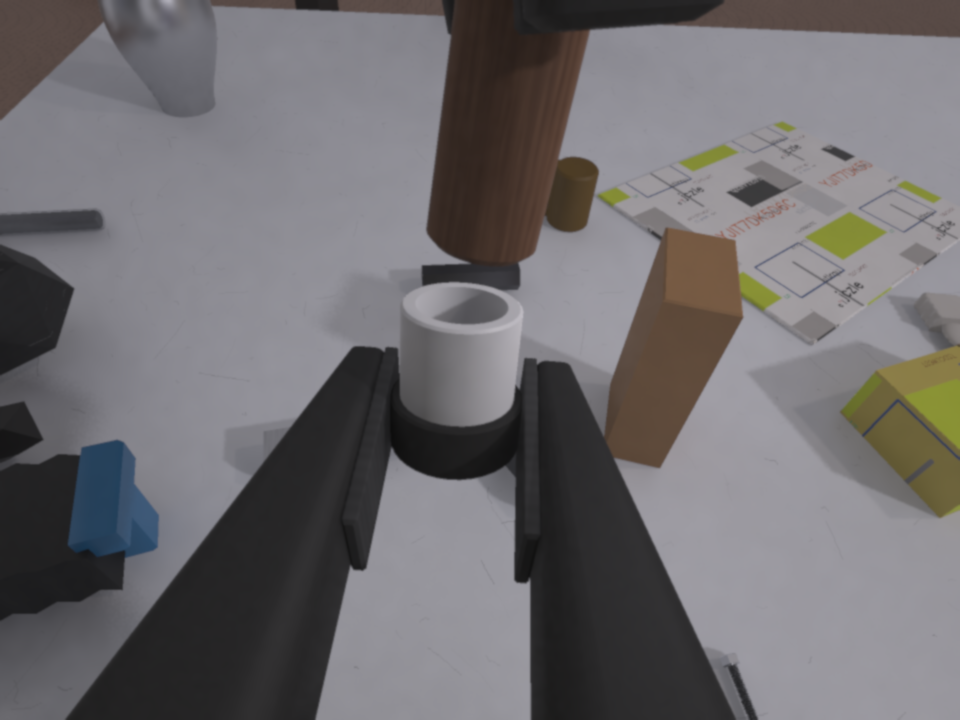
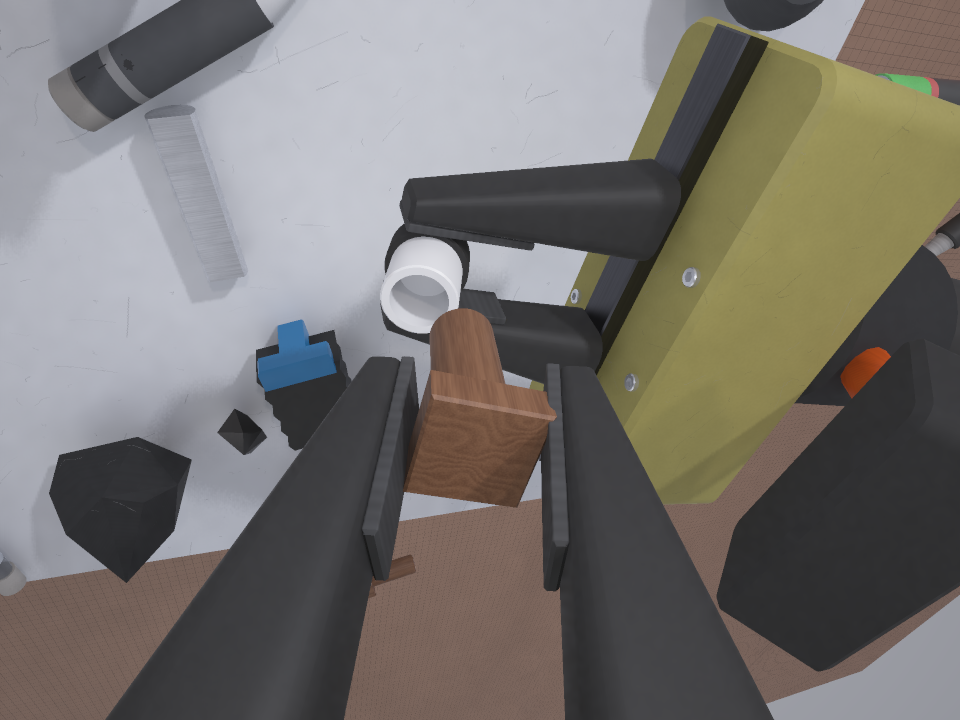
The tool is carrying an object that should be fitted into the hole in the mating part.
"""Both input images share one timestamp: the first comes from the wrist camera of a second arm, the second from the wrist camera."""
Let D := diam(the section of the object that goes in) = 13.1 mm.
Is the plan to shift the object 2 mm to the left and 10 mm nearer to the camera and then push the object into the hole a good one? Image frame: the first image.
No. That move goes the wrong way. Tilt the object's tail end 6° to the left and 6° further from the camera, pivoting on its leading end. Move the object 2 mm to the left and 10 mm further from the camera. Then guide it straight in.
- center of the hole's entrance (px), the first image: [462, 304]
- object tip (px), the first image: [480, 245]
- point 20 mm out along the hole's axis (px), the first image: [470, 159]
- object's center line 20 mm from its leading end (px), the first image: [514, 58]
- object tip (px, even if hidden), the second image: [461, 334]
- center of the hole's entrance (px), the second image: [419, 301]
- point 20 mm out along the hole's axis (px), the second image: [407, 353]
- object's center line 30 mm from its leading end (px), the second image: [473, 424]
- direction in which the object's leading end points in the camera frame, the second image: [-0.10, -0.52, 0.85]
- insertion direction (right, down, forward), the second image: [0.03, -0.59, 0.81]
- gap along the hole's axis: 12 mm
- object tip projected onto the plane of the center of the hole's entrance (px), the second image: [464, 304]
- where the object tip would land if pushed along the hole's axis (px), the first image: [473, 335]
